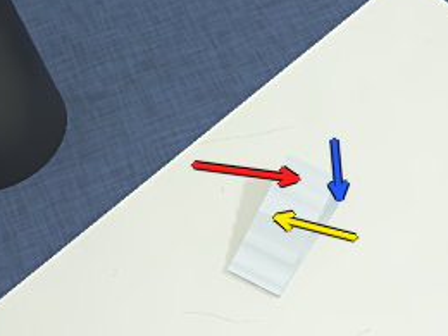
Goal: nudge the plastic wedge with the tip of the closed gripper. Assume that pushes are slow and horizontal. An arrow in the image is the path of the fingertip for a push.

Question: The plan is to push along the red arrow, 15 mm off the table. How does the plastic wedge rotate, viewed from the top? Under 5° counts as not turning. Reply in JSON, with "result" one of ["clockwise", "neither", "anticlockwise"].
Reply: {"result": "clockwise"}
